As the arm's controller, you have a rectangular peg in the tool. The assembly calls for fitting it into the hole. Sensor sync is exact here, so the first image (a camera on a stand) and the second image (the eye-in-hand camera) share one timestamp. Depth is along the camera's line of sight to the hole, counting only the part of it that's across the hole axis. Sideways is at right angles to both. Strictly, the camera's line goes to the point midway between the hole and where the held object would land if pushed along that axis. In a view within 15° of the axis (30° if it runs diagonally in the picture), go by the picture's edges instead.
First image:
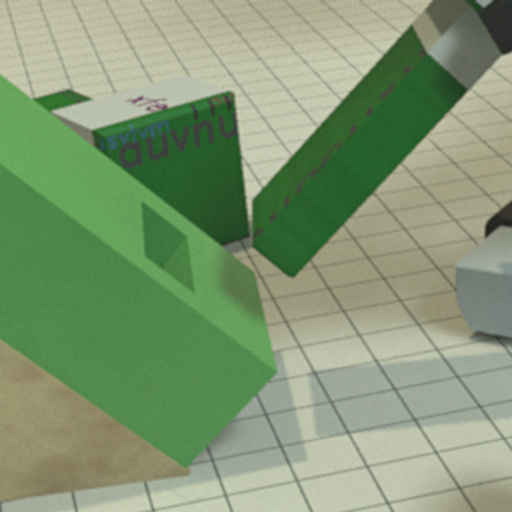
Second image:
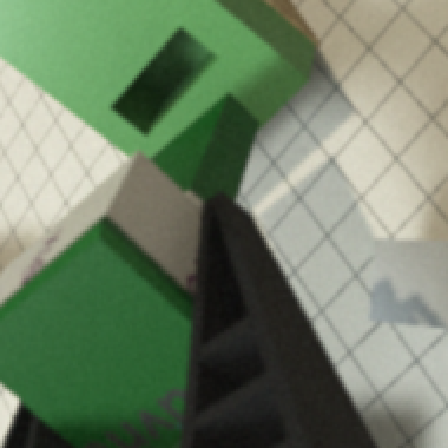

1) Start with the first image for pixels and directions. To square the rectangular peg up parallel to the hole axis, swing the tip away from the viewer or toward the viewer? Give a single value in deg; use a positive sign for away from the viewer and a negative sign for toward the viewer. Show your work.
If it were straight, the rectangular peg would be seen about 77° from end-on
It's seen about 77° from end-on
Its tail end leans 77 - 77 = 0°
Answer: 0
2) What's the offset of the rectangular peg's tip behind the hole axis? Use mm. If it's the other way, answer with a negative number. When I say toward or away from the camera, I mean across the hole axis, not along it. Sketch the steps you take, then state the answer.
The first image: tip at (269, 240), hole at (167, 245)
The second image: tip at (203, 140), hole at (162, 83)
Let g be the gap along the axis, d the offset away from the first image's camera, and s the offset to the right in the first image
s ≈ 10.4 mm
In the first image it looks 10.5 mm out along the axis: 0.96 g + 0.26 d - 0.01 s = 10.5
In the second image it looks 5.6 mm out along the axis: 0.42 g - 0.79 d + 0.45 s = 5.6
Solving: g = 9.9 mm, d = 4.1 mm
Answer: 4.1
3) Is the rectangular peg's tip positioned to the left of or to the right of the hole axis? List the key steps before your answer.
Tip at (269, 240), hole at (167, 245)
Gap along the axis ≈ 9.9 mm
Pushed straight in, it lands at (225, 288)
Its miss has a component of 71.6 px to the right
Scale that way ≈ 6.9 px/mm
Offset = 71.6 / 6.9 = 10.4 mm
Answer: right
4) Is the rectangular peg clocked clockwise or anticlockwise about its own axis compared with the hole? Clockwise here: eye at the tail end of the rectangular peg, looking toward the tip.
clockwise
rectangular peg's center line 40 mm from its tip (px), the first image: (459, 33)
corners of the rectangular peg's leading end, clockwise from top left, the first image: (252, 206), (285, 233), (288, 277), (252, 247)
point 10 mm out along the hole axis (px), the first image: (212, 195)
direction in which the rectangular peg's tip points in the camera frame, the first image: [-0.67, 0.70, 0.26]
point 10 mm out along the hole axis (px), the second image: (151, 104)
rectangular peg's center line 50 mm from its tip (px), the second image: (136, 304)
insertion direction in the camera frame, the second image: [0.22, -0.58, 0.78]
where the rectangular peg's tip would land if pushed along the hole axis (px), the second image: (211, 118)
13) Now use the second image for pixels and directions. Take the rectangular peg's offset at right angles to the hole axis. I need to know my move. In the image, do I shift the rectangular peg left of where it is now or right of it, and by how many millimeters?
Left of it, 10.9 mm
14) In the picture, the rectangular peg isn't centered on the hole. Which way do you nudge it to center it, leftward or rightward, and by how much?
Leftward, 10.9 mm
